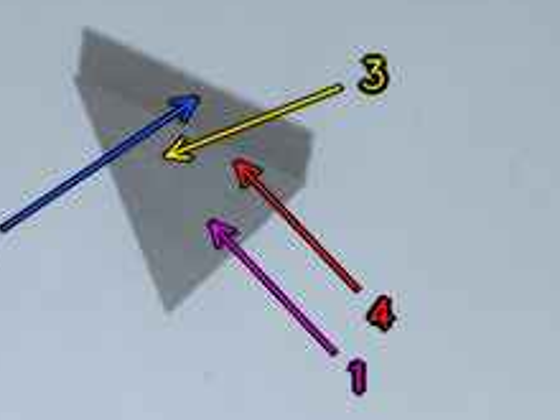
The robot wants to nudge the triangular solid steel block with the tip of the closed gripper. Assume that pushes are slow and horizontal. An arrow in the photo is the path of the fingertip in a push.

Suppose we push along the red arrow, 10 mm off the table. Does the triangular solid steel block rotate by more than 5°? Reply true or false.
true
